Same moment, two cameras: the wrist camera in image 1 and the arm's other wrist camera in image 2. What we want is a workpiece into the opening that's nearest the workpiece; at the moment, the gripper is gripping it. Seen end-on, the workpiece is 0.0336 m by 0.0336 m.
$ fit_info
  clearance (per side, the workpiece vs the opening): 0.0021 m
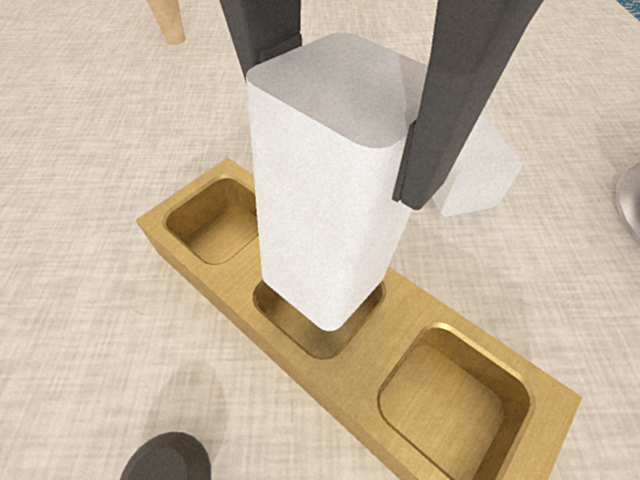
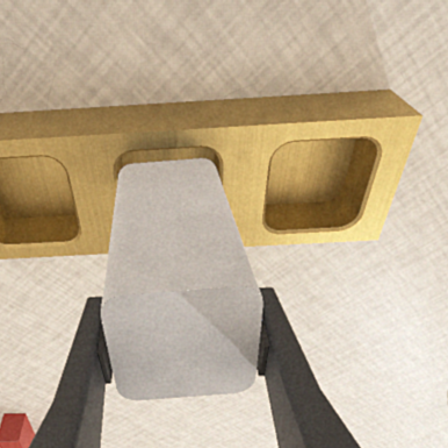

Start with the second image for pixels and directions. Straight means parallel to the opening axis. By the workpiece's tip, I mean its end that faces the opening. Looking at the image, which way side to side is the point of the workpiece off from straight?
Left
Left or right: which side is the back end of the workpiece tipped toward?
Right
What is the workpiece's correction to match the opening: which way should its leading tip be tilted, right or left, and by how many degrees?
Right, 2 degrees
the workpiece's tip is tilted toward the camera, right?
no
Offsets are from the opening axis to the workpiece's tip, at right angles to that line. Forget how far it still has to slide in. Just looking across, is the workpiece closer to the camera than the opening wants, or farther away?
closer
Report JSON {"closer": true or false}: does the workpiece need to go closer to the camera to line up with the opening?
{"closer": false}
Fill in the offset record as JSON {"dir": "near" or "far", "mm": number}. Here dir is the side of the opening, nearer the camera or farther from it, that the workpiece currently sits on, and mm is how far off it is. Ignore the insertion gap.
{"dir": "near", "mm": 2.8}
